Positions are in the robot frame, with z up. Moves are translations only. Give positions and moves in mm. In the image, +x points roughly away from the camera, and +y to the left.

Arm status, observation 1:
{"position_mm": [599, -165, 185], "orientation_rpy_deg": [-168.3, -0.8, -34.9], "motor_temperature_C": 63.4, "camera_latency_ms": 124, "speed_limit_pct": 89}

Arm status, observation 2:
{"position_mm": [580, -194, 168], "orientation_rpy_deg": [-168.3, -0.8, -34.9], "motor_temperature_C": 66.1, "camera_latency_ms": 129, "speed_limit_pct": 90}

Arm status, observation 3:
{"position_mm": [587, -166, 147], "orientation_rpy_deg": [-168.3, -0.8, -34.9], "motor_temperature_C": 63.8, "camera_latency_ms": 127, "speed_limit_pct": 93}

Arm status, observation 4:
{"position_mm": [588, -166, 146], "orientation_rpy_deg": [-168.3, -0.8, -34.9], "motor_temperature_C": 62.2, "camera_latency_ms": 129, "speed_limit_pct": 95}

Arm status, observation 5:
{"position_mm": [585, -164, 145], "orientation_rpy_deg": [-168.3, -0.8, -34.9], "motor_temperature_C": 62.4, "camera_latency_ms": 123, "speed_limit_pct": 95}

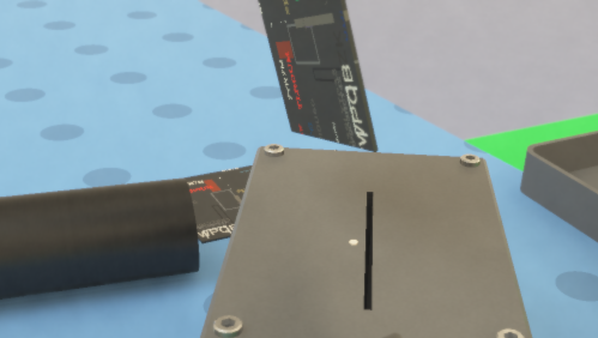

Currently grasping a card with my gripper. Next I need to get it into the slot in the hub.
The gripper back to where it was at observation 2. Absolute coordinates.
[580, -194, 168]

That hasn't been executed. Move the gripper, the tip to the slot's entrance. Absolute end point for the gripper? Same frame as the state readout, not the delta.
[584, -174, 120]

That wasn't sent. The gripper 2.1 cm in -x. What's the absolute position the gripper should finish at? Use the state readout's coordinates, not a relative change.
[564, -164, 145]
